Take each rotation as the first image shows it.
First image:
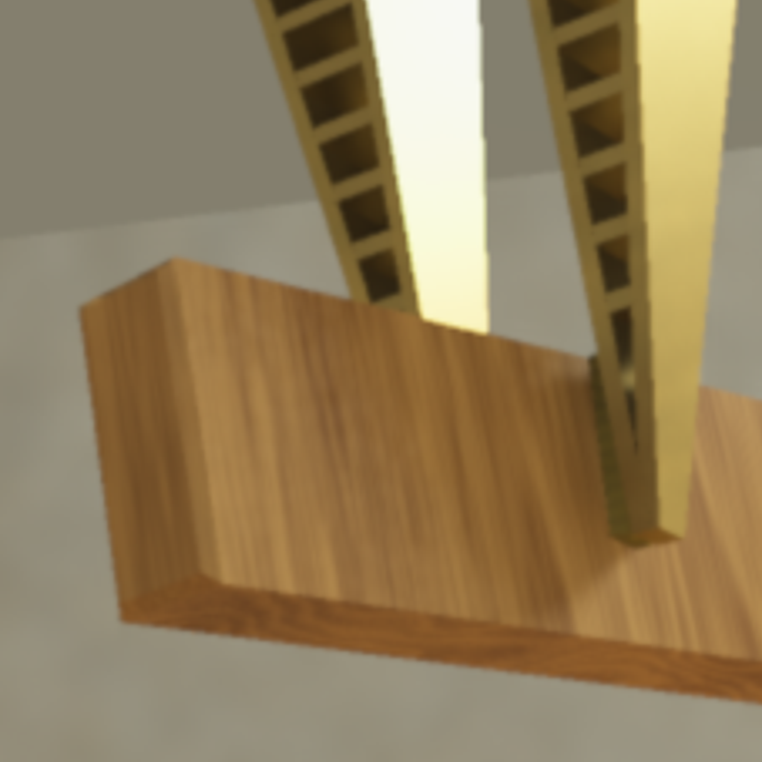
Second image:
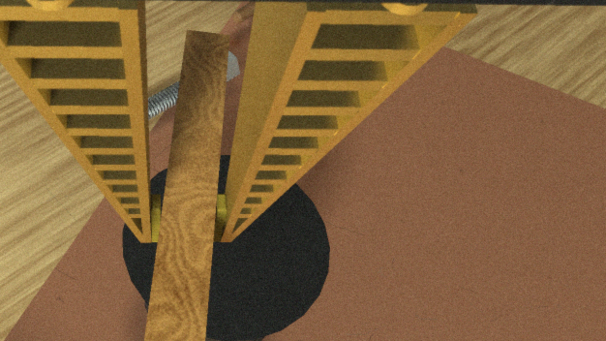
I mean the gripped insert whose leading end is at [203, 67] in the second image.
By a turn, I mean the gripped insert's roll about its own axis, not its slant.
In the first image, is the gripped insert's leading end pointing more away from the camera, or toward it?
toward
